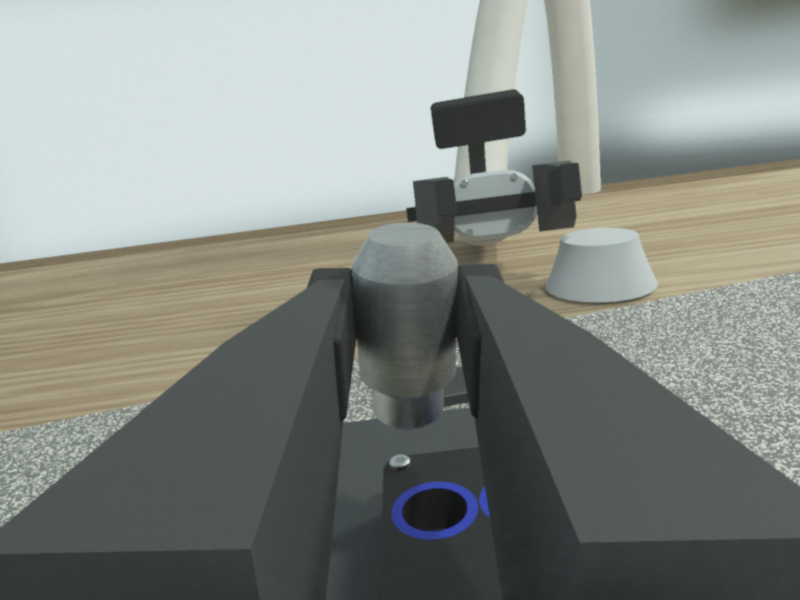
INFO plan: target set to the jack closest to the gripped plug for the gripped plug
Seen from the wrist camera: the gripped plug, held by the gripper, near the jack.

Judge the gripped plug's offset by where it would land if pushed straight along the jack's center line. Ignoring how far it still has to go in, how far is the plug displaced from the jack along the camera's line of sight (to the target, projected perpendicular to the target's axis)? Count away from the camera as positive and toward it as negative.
-2 mm
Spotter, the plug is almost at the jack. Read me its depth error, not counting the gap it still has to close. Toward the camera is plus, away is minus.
+2 mm
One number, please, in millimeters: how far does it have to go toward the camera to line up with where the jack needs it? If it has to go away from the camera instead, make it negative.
-2 mm
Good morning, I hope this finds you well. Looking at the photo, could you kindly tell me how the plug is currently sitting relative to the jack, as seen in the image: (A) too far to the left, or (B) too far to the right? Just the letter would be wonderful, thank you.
A
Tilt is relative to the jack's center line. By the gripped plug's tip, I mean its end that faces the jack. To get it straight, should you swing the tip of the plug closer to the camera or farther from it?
closer
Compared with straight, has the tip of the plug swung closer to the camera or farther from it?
farther
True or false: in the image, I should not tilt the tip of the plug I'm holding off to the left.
True
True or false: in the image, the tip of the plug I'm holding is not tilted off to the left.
False
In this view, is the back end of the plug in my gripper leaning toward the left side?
No
